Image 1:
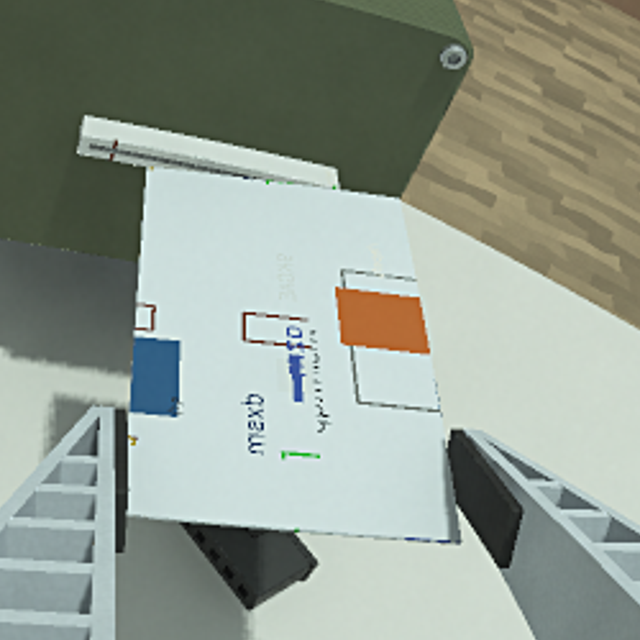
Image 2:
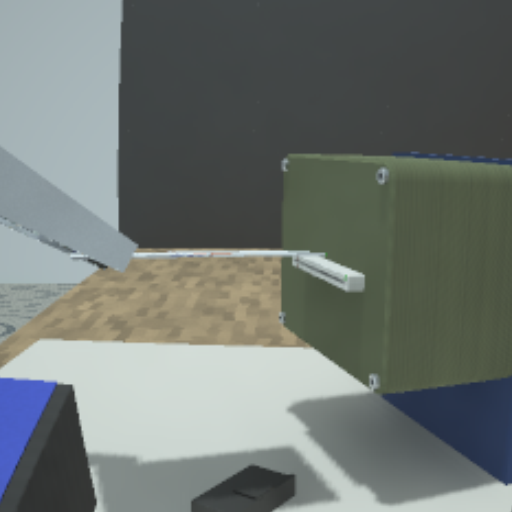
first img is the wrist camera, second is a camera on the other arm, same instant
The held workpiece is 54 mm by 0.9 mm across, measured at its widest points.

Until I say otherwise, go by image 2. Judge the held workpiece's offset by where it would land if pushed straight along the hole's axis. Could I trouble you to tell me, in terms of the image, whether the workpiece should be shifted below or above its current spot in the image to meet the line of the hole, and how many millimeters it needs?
Below, 7.0 mm
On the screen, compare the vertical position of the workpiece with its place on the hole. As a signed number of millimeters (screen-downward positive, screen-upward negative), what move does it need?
+7.0 mm
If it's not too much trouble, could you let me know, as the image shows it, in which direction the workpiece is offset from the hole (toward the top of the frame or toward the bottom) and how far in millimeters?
Toward the top of the frame, 7.0 mm
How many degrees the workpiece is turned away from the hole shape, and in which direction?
7° counterclockwise
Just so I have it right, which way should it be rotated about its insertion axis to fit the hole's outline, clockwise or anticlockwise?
Clockwise
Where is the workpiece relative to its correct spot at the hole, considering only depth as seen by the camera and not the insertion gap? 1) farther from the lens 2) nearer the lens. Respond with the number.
2
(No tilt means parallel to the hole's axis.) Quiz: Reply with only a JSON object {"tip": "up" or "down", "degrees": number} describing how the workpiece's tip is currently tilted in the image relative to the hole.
{"tip": "down", "degrees": 2}
